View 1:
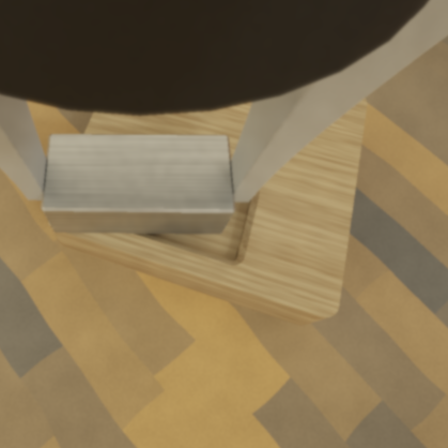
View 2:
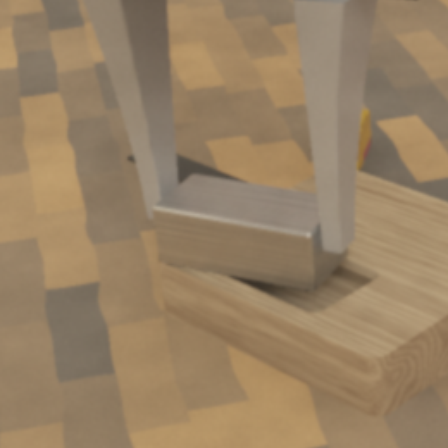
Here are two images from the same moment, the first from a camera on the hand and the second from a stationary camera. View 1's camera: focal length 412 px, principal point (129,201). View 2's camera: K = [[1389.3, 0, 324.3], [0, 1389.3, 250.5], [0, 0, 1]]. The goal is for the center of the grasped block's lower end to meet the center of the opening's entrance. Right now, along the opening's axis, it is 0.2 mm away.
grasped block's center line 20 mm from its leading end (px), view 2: (248,204)
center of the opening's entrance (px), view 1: (164,198)
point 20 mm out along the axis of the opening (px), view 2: (274,209)
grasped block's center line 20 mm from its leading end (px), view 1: (138,171)
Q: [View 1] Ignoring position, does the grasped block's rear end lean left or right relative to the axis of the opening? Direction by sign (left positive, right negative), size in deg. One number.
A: 0
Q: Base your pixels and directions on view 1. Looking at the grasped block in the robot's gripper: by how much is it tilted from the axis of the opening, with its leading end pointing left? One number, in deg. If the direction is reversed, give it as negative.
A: 0
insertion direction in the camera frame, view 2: [0.06, 0.87, 0.48]
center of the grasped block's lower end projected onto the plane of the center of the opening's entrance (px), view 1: (137,198)
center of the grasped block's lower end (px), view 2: (253,259)
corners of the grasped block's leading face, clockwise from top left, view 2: (161,262), (199,228), (347,255), (313,292)
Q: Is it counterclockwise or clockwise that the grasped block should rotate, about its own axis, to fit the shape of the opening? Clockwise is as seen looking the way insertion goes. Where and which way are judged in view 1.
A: clockwise
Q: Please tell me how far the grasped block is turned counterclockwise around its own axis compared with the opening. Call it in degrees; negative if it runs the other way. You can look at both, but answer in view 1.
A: 18
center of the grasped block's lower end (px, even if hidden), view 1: (137,198)
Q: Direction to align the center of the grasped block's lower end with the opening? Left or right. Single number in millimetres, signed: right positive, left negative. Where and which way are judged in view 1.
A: 9.4
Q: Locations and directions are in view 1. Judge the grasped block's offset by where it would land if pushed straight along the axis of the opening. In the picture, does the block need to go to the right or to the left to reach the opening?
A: It needs to go to the right.
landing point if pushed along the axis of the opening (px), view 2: (253,259)
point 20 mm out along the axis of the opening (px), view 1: (168,172)
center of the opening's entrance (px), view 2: (279,264)
